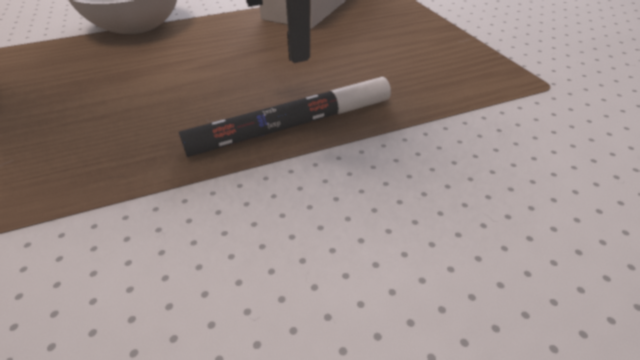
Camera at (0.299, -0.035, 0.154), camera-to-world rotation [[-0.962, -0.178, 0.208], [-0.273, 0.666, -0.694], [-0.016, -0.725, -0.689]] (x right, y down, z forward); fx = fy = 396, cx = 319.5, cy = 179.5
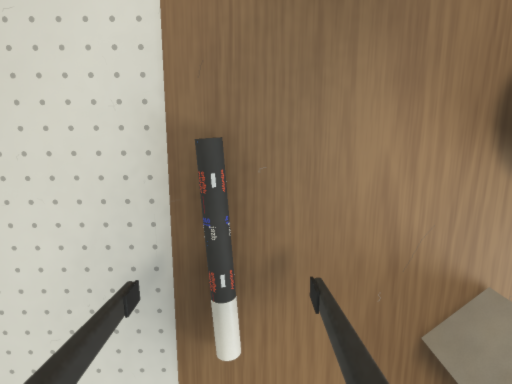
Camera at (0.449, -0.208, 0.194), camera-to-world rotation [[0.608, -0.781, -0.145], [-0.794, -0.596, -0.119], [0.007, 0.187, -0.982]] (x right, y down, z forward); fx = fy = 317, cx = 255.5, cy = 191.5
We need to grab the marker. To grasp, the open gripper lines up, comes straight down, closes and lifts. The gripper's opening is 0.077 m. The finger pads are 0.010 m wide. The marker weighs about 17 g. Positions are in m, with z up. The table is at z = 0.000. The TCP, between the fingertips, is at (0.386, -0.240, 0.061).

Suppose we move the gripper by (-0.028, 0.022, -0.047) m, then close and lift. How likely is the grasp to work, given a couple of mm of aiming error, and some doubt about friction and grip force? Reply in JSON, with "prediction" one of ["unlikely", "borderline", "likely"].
{"prediction": "unlikely"}

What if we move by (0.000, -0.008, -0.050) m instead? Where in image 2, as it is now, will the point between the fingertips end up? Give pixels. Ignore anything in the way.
(242, 256)

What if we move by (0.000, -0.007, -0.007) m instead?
(237, 288)
